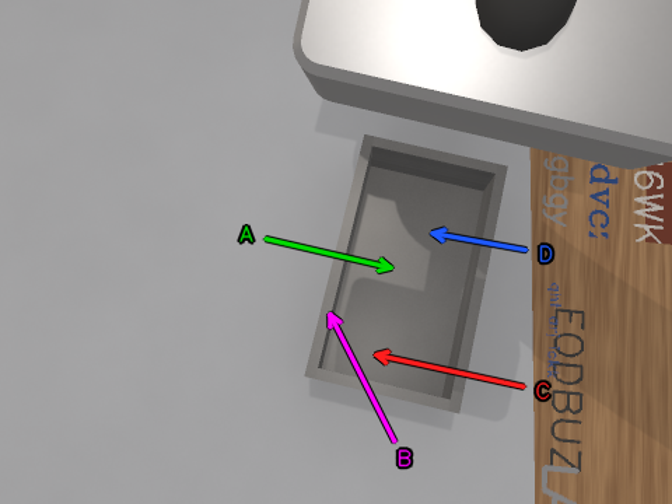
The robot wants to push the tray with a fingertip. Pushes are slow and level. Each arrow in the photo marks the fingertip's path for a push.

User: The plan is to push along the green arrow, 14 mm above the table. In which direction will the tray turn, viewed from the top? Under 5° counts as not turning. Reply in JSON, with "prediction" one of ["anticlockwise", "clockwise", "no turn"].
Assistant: {"prediction": "no turn"}
